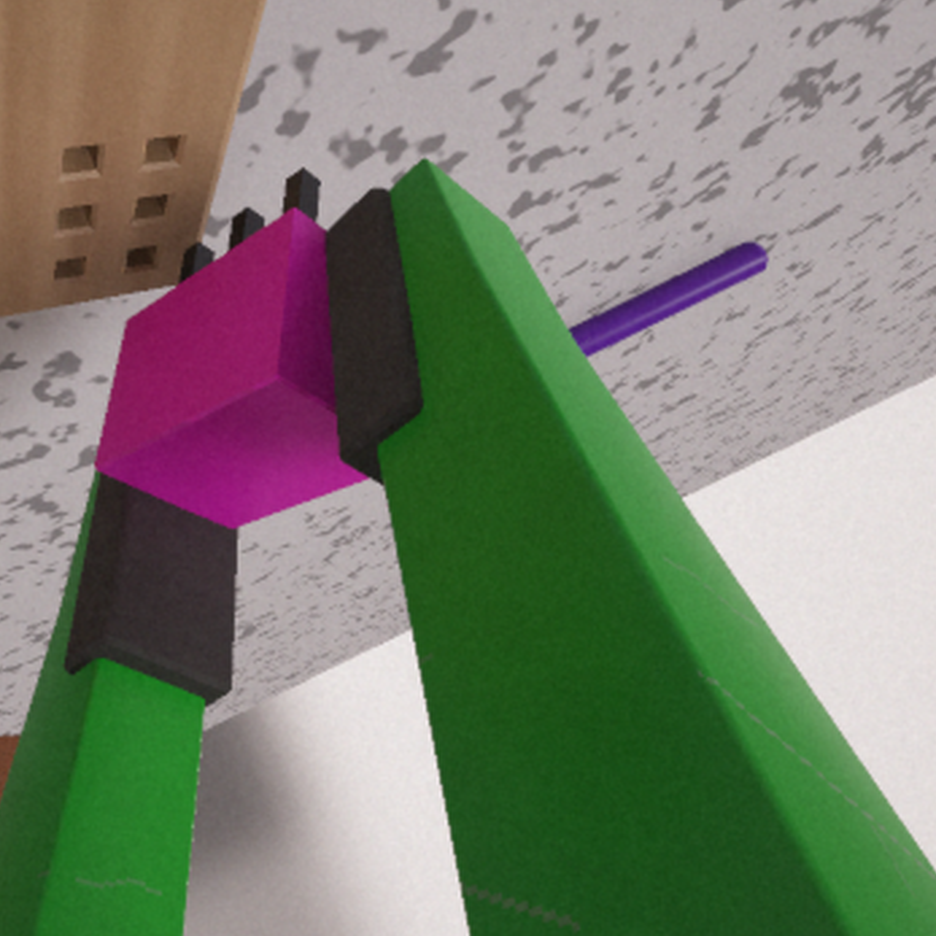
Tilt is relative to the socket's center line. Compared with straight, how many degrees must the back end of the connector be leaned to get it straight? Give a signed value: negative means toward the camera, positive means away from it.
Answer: +12°
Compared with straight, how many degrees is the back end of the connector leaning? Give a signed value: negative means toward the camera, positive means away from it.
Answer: -12°
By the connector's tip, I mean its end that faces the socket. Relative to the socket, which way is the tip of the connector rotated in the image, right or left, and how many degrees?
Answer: Right, 26 degrees
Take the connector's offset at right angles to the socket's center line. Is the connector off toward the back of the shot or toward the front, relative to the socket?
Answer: Toward the back
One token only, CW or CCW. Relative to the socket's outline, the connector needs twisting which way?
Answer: CCW
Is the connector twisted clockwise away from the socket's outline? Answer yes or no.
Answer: Yes
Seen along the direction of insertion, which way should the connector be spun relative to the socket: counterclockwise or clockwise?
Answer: It should be spun counterclockwise.
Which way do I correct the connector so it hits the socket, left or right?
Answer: left
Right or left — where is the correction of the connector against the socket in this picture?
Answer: Left
